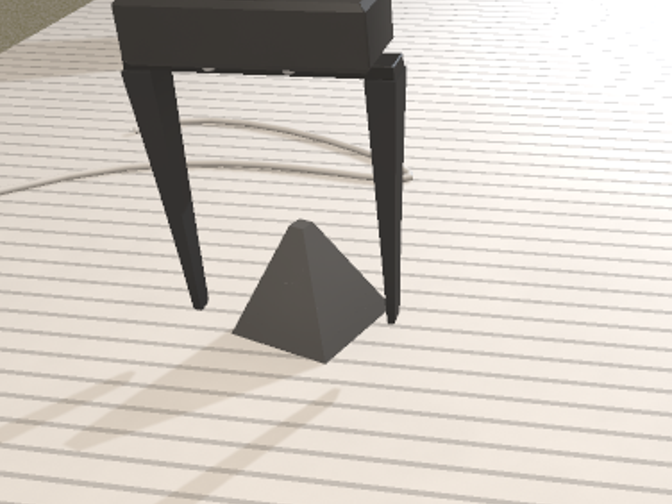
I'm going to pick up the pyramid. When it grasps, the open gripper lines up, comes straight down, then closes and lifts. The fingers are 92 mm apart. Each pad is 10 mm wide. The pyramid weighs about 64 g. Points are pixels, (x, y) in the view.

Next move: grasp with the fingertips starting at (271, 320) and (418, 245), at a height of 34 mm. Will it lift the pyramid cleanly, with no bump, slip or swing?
No
